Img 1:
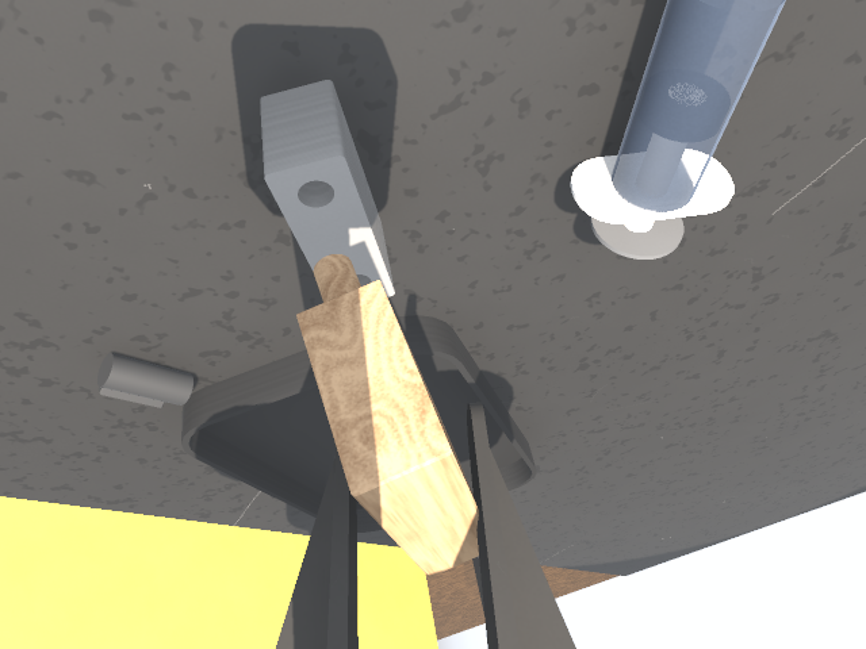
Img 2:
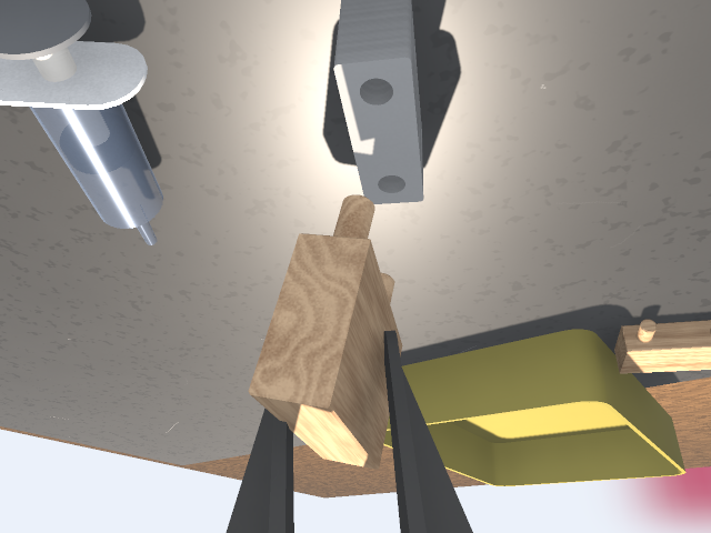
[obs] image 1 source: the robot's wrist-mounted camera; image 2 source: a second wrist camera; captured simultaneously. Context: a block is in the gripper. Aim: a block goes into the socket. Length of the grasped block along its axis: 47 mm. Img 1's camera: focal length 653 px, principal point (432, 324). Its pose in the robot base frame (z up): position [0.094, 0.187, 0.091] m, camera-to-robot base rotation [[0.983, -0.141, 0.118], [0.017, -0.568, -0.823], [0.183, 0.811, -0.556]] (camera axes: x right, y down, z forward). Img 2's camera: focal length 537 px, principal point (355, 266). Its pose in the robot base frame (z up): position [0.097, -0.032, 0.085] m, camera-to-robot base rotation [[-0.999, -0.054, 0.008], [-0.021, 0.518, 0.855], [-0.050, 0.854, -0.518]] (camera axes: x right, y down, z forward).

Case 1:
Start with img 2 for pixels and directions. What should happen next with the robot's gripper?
Swing the block's tail end 10° to the right and 2° nearer to the camera, pivoting on its leading end. Move the block 2.3 mm to the right and 7.3 mm nearer to the camera. Then push it straight in.
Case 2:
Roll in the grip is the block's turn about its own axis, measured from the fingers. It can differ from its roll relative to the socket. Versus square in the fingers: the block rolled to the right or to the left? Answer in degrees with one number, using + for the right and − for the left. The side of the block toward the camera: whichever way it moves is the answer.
-12
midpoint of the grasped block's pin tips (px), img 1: (357, 314)
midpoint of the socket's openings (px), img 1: (338, 243)
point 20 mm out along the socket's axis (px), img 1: (347, 310)
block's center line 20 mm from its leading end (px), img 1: (387, 393)
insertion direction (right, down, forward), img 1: [-0.18, -0.81, 0.56]
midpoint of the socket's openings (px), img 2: (384, 142)
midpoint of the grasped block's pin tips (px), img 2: (372, 244)
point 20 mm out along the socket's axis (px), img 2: (382, 204)
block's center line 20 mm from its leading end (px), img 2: (354, 318)
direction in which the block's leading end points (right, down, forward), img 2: [0.22, -0.85, 0.47]
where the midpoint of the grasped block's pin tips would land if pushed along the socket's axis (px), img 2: (375, 162)
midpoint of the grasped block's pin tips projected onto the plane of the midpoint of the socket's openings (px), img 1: (343, 220)
